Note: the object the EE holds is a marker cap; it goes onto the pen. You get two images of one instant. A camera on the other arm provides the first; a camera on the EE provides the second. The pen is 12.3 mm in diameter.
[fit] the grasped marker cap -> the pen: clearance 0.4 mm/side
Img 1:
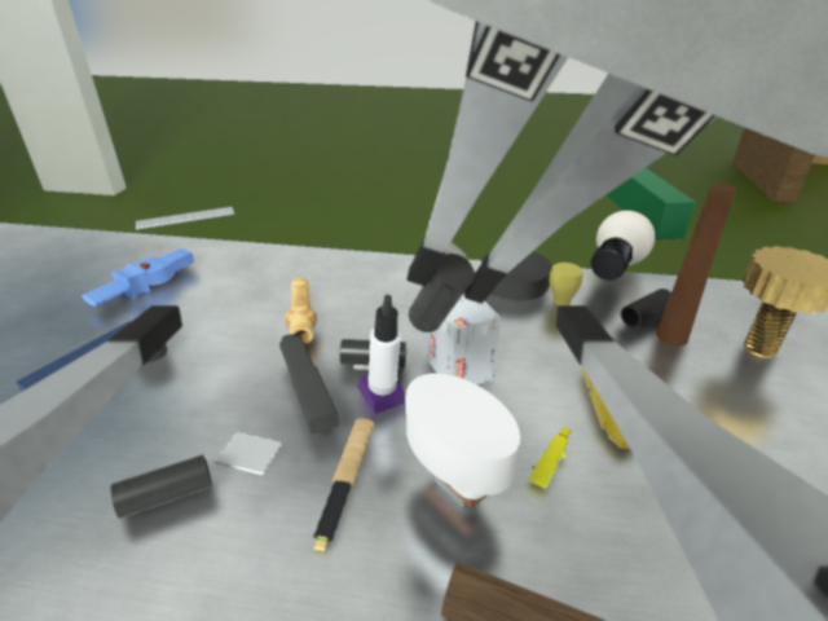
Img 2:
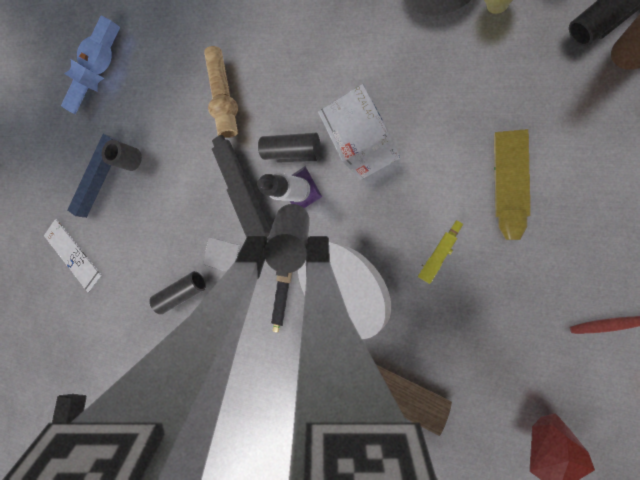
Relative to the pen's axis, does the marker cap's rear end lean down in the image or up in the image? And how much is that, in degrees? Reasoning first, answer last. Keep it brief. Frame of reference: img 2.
Leading end at [292, 220]
30 mm back along its center line: [287, 244]
If it were straight, that would be at [269, 222]
The difference has a component of 21.4 px down in the image
At about 2.54 px/mm, that's 21.4 / 2.54 = 8.4 mm
Its rear end leans asin(8.4 / 30) = 16° that way, so its leading end points up in the image
So: down, 16 deg
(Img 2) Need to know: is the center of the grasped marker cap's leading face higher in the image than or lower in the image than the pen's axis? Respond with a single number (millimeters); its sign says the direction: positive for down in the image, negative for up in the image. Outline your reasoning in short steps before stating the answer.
Leading end at [292, 220], pen at [260, 183]
Gap along the axis ≈ 6.0 mm
Pushed straight on, it lands at [296, 219]
Its miss has a component of 34.4 px down in the image
Scale that way ≈ 2.07 px/mm
Offset = 34.4 / 2.07 = 16.6 mm
So: 16.6
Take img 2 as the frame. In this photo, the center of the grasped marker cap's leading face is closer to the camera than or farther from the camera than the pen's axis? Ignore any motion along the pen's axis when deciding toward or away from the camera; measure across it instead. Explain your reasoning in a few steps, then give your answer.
Img 2: leading end at [292, 220], pen at [260, 183]
Img 1: leading end at [425, 316], pen at [388, 296]
Let g be the gap along the axis, d the offset away from img 2's camera, and s the offset downward in img 2
s ≈ 16.6 mm
In img 2 it looks -17.1 mm out along the axis: 0.39 g + 0.92 d - 0.1 s = -17.1
In img 1 it looks -7.8 mm out along the axis: 0.76 g + 0.08 d - 0.65 s = -7.8
Solving: g = 6.0 mm, d = -19.3 mm
So: closer
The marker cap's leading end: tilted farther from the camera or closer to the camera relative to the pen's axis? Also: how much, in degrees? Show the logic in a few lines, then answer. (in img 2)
Leading end at [292, 220]
30 mm back along its center line: [287, 244]
If it were straight, that would be at [269, 222]
The difference has a component of 17.5 px closer to the camera
At about 2.42 px/mm, that's 17.5 / 2.42 = 7.2 mm
Its rear end leans asin(7.2 / 30) = 14° that way, so its leading end points farther from the camera
So: farther, 14 deg
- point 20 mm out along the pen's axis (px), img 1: [390, 263]
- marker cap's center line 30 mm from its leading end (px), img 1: [447, 282]
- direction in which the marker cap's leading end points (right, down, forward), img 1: [-0.28, 0.47, 0.84]
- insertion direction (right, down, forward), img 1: [-0.08, 0.74, 0.67]
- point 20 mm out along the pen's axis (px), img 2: [242, 180]
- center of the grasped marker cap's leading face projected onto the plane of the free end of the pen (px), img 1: [424, 326]
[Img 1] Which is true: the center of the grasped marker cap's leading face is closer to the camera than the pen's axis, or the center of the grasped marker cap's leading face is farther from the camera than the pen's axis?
closer
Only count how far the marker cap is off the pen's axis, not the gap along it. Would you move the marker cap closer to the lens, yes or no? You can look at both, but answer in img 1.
No
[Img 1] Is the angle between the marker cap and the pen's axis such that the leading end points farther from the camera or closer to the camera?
farther
